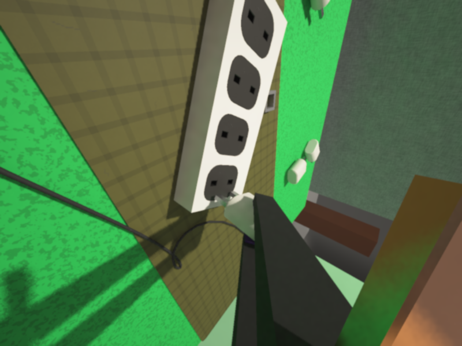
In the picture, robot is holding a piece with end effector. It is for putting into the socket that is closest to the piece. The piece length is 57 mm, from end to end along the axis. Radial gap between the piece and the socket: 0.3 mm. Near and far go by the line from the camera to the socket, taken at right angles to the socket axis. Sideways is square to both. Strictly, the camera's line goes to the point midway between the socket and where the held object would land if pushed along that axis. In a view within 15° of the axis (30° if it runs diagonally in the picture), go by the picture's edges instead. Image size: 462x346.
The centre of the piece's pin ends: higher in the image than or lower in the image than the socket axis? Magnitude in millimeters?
8.6 mm lower
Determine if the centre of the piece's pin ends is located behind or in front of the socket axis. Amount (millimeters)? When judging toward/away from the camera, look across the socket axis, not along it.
7.8 mm behind
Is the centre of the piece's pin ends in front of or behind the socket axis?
Behind
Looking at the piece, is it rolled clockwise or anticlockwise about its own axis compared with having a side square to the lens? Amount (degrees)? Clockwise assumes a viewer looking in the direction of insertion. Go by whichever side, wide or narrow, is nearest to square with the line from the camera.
28 degrees anticlockwise
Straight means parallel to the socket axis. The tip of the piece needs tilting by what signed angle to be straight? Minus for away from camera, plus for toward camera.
-8°
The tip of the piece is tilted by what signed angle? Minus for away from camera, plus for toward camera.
+8°
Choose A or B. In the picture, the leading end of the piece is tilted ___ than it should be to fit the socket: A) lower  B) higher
B
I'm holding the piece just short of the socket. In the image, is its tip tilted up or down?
Up
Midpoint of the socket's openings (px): (222,182)
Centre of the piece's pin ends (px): (224,194)
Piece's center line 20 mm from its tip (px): (241,206)
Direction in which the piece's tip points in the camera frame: [-0.74, -0.47, 0.48]
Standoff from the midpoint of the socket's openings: 2.3 mm
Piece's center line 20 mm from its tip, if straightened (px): (241,203)
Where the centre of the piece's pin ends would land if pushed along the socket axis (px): (222,193)
